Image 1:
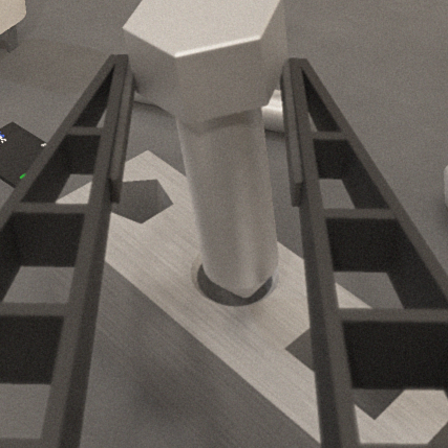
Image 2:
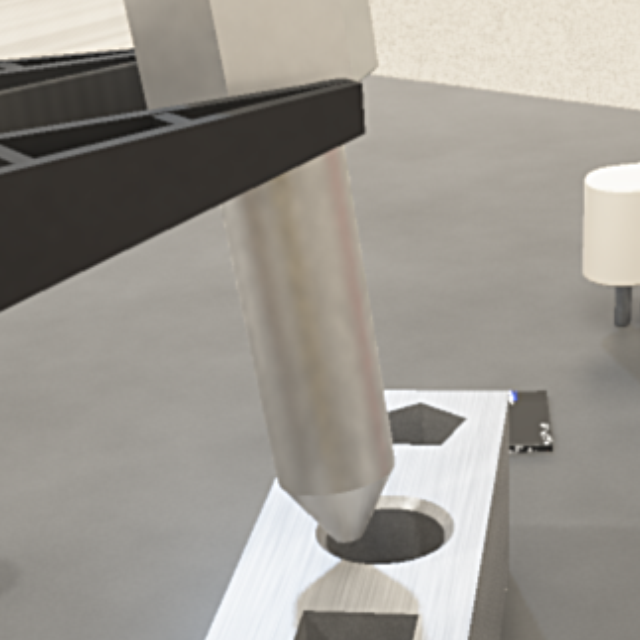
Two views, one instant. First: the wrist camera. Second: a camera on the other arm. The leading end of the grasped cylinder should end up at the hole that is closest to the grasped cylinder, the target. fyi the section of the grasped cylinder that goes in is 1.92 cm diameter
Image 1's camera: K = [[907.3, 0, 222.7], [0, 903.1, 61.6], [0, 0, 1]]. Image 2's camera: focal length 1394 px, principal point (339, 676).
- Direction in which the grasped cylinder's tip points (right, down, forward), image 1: [0.11, 0.82, 0.56]
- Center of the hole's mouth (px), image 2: (384, 528)
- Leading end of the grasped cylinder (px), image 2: (348, 536)

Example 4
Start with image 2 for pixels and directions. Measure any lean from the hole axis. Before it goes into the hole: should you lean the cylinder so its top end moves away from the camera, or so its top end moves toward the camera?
toward
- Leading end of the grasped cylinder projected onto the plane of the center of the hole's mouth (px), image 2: (349, 552)

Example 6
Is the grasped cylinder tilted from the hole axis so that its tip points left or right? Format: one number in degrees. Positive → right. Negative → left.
+6
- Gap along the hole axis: 3 mm
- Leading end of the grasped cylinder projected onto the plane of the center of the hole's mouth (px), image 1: (244, 298)

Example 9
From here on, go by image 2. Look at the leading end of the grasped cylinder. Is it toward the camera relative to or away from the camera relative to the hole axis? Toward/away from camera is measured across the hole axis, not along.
Toward
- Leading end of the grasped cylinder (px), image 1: (245, 290)
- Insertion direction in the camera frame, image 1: [-0.03, 0.84, 0.55]
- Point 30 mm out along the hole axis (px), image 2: (374, 361)
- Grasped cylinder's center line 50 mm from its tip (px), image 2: (291, 227)
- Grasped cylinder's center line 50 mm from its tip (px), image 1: (223, 142)
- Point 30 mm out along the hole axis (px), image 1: (238, 188)
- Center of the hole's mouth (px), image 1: (234, 272)

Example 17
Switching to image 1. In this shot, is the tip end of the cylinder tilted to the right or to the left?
It's tilted to the right.
